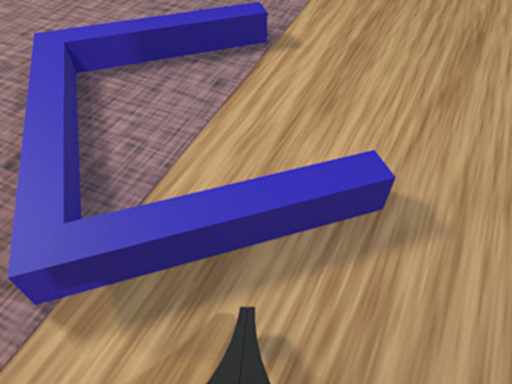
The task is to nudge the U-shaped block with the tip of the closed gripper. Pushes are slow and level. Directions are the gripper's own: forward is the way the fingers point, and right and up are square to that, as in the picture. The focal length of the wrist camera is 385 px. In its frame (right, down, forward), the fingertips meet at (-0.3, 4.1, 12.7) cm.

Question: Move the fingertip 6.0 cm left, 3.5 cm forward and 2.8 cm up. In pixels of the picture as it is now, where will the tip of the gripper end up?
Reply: (107, 206)

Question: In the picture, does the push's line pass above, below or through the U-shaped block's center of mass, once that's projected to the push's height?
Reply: Below it

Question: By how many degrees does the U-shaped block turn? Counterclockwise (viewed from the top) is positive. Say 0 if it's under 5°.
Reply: -10

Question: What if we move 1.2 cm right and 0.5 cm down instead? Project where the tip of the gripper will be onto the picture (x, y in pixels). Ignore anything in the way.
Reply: (282, 330)

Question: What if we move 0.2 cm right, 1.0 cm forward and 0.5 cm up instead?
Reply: (255, 289)
